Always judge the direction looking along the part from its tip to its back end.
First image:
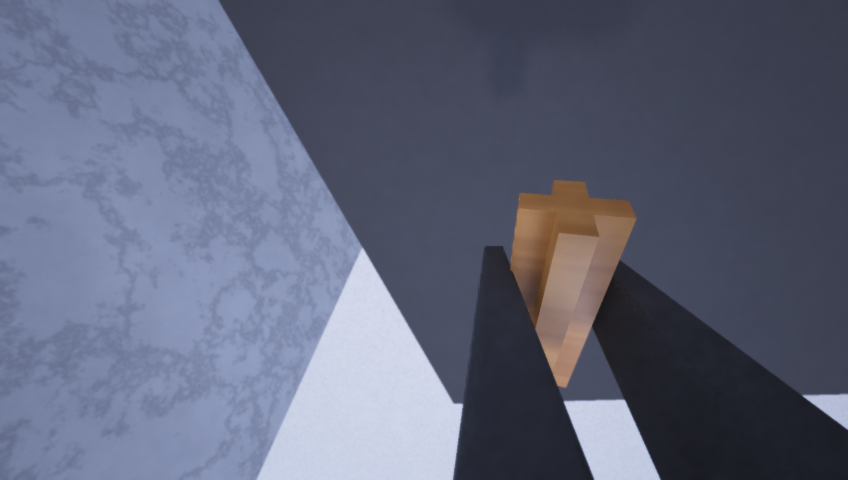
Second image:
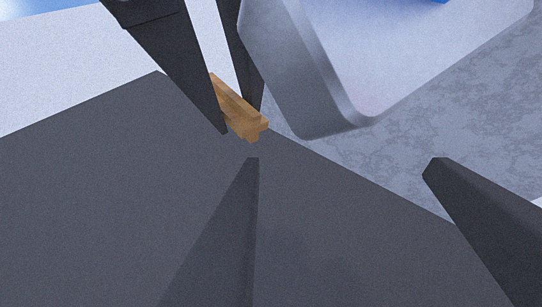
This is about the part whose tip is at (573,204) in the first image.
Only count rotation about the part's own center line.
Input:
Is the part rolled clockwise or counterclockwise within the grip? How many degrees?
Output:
Clockwise, 16°
